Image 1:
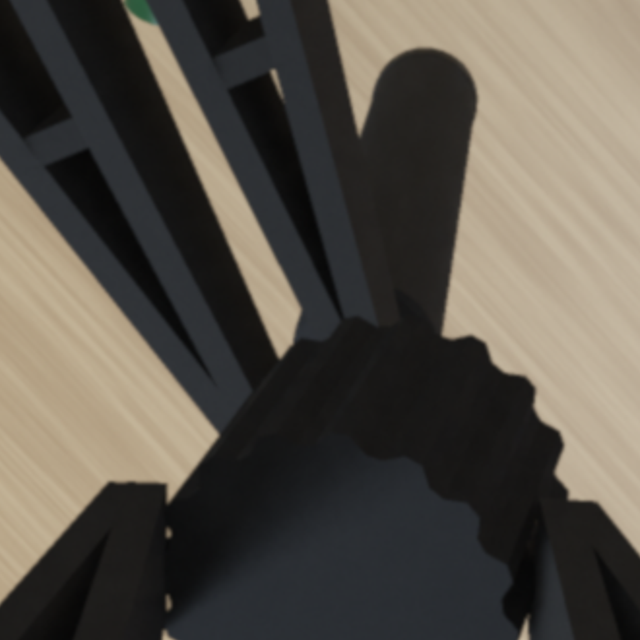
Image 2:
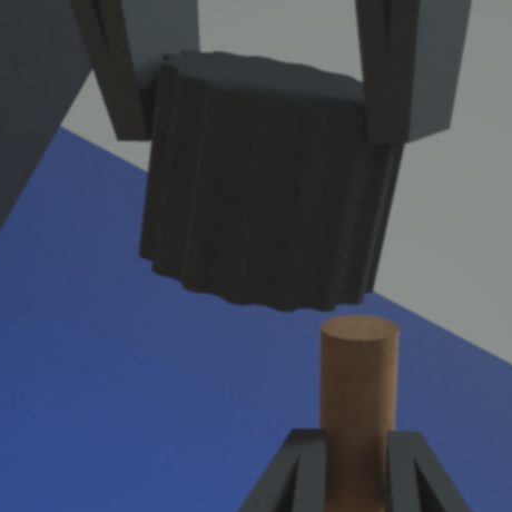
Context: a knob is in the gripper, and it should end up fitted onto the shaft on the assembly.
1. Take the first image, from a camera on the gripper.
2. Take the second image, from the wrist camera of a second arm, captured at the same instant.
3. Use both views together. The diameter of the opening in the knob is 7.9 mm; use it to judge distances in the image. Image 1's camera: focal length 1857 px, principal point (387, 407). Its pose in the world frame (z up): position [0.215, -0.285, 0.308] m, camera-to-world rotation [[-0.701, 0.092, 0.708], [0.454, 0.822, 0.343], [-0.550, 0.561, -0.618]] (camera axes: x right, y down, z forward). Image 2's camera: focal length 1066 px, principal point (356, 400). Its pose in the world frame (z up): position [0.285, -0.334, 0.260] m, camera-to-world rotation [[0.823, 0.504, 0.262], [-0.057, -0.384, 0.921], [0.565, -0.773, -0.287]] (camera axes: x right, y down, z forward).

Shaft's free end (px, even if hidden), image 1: (321, 534)
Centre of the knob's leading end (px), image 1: (403, 468)
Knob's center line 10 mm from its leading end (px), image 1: (361, 546)
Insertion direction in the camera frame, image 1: [0.08, -0.42, 0.90]
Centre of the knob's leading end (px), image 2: (257, 265)
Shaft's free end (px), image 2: (359, 327)
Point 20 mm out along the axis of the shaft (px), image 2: (366, 116)
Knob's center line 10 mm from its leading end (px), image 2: (276, 155)
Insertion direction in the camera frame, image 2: [-0.03, 0.92, 0.38]
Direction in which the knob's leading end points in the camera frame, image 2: [-0.19, 0.88, 0.42]
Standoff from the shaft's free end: 7 mm
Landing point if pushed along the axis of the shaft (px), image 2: (258, 344)
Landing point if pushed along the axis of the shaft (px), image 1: (412, 417)
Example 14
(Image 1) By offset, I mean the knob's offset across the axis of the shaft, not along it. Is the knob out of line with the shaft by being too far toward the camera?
Yes
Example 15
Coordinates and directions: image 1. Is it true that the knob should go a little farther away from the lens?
Yes
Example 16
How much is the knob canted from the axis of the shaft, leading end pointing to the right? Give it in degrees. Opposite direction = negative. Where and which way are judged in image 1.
10
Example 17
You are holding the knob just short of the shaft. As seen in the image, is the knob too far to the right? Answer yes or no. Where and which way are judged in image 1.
Yes
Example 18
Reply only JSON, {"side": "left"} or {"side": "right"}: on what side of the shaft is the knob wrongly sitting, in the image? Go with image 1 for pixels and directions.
{"side": "right"}
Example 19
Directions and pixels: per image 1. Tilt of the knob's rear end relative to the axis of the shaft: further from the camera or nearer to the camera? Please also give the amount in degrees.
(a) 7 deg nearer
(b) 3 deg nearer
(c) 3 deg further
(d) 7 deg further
c
